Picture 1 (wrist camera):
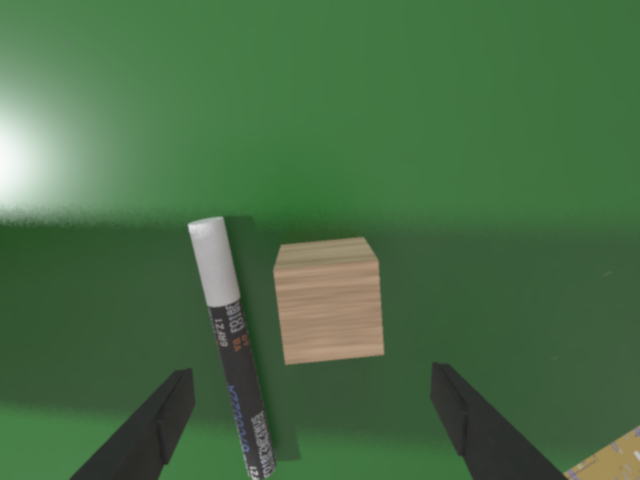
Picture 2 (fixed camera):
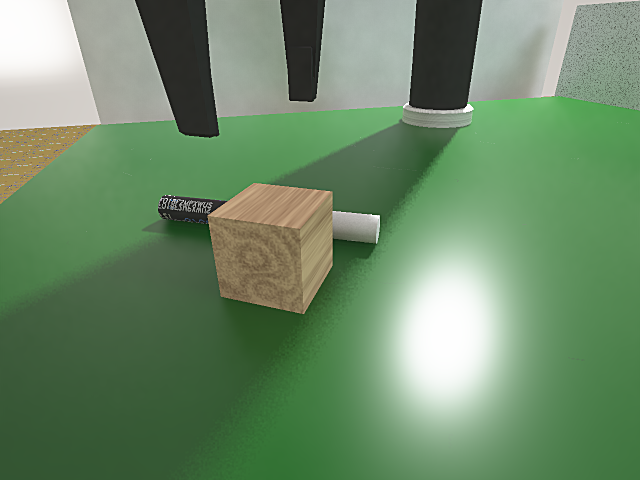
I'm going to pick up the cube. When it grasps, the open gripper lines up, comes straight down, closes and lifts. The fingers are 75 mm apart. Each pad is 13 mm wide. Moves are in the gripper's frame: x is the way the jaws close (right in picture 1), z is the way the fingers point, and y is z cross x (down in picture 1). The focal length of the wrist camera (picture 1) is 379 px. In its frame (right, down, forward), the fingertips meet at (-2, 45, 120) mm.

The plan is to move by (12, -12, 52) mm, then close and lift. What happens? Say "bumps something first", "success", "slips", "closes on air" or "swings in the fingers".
success

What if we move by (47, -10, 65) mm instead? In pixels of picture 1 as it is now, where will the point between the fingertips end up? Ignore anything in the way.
(408, 282)

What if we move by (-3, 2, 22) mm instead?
(304, 352)
